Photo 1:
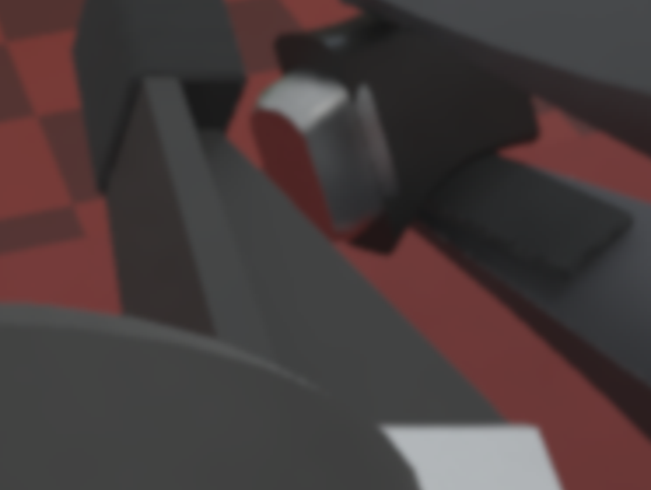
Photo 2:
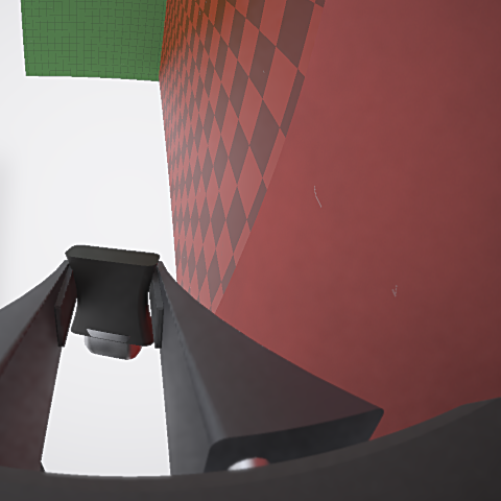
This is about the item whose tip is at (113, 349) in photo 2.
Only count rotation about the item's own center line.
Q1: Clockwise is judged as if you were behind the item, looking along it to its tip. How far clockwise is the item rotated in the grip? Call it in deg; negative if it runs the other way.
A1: 16
